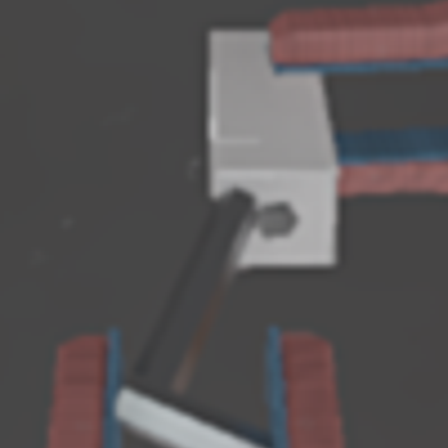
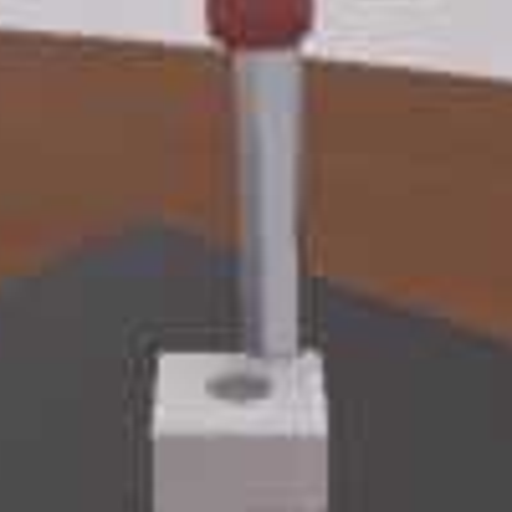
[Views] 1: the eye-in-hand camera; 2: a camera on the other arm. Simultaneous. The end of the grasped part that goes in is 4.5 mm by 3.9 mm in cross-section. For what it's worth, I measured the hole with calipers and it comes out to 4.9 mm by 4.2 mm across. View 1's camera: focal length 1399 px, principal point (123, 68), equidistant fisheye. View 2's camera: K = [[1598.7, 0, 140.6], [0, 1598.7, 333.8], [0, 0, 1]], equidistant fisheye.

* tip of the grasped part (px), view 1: (239, 203)
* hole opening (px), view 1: (276, 220)
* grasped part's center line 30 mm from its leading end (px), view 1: (150, 399)
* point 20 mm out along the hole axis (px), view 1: (289, 344)
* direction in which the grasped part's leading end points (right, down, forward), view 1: [0.30, -0.45, 0.84]
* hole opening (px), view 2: (239, 387)
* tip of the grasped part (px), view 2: (275, 354)
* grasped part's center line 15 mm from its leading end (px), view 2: (270, 134)
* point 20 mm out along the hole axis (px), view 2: (236, 96)
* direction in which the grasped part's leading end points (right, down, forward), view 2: [0.03, 0.99, 0.15]
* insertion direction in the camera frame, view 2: [0.03, 0.91, 0.41]
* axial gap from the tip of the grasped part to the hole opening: 0.6 mm
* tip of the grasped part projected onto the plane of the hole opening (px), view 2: (275, 363)
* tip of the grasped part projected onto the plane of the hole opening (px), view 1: (238, 200)
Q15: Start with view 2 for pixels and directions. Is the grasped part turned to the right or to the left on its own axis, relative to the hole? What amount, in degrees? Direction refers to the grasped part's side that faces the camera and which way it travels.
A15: left, 20°
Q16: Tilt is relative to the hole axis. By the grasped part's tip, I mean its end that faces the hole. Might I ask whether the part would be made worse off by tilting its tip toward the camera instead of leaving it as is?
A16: Yes
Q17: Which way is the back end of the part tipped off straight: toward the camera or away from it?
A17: The back end is tipped away from the camera.
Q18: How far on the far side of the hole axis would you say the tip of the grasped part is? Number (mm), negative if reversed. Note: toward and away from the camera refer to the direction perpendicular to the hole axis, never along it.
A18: 3.7
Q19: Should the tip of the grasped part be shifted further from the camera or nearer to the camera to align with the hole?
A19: nearer
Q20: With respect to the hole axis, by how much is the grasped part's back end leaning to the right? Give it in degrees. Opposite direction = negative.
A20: -1
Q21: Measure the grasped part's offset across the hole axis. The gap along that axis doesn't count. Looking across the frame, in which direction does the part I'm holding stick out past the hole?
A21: To the right.
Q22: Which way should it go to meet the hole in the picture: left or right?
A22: Left
